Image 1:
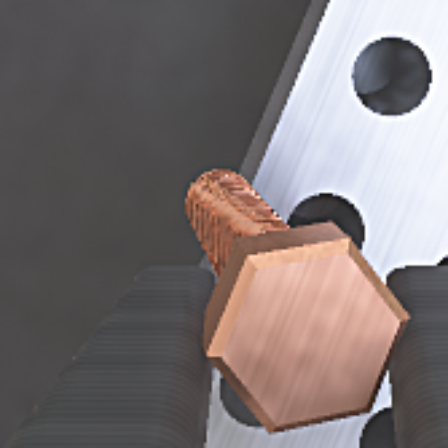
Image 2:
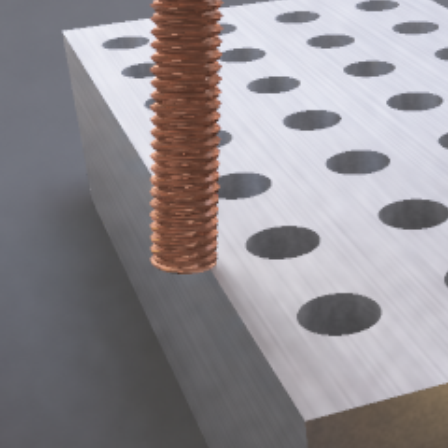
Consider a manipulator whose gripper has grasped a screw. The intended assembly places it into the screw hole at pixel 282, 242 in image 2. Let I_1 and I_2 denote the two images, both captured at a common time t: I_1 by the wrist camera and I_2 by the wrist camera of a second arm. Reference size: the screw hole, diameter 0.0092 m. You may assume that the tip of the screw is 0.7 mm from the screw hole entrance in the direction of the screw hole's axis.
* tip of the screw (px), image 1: (219, 202)
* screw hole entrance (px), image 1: (325, 233)
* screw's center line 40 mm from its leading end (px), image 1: (288, 304)
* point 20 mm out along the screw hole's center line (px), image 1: (339, 280)
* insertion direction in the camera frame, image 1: [-0.05, -0.04, 1.00]
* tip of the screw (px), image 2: (184, 263)
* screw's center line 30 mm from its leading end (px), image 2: (186, 4)
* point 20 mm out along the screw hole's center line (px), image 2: (268, 85)
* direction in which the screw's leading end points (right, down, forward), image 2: [-0.07, 0.93, 0.36]
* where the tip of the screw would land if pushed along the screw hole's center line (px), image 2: (184, 268)
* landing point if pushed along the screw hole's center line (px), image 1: (219, 201)
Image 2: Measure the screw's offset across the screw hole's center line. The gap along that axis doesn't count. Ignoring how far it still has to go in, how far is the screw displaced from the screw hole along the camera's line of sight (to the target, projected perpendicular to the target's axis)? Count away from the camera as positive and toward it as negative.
-4 mm
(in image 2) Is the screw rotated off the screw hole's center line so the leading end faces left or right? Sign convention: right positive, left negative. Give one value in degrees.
-7.5
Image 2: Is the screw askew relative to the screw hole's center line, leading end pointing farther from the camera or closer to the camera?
closer
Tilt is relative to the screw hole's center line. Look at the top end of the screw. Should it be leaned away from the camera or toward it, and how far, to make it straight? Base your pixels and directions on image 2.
Toward the camera, 5.6 degrees
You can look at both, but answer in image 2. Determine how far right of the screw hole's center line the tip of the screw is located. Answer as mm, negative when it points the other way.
-12
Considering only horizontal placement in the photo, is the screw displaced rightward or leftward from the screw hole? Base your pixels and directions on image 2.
It's displaced leftward.
